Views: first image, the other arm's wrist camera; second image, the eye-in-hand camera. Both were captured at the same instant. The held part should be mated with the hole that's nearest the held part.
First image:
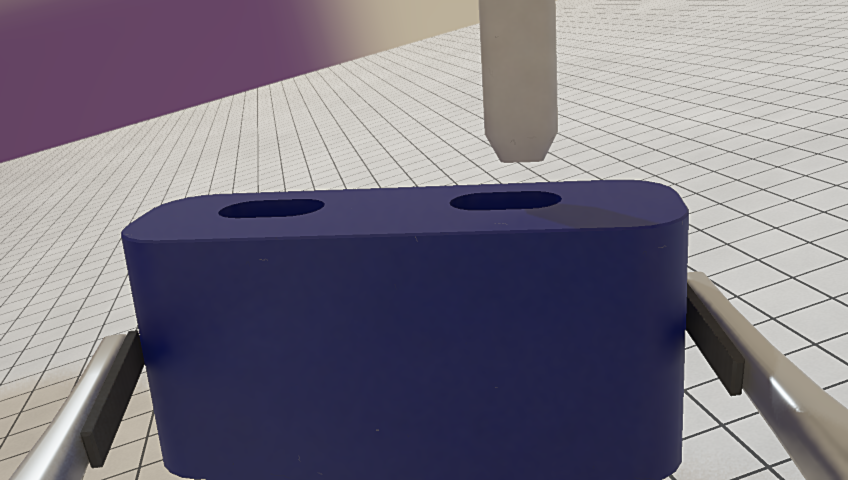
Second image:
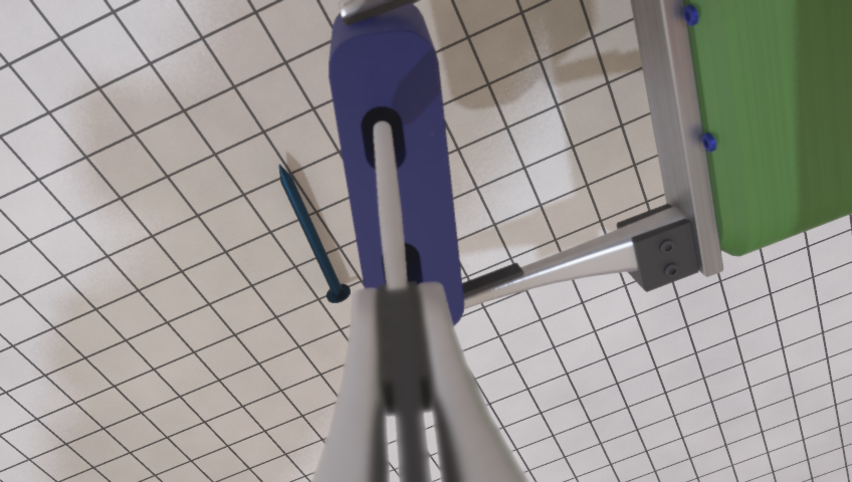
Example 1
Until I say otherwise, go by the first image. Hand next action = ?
Roll the held part 2.6 deg anticlockwise, as seen from its tail end. Shift the held part 2.6 mm to the left. Then push it straight in.
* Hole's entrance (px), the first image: [505, 200]
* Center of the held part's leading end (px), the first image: [522, 160]
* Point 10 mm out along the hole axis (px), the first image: [502, 131]
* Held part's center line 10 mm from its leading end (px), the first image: [519, 89]
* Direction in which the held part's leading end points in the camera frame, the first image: [0.07, 0.95, 0.30]
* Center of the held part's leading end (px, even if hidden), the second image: [383, 137]
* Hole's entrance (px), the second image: [383, 139]
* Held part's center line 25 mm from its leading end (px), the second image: [387, 180]
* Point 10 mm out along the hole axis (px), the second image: [385, 155]
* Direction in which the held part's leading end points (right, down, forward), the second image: [-0.07, -0.44, 0.89]
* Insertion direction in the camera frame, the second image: [-0.07, -0.44, 0.89]
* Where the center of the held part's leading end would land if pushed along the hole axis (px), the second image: [382, 129]
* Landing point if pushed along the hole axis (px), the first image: [523, 199]
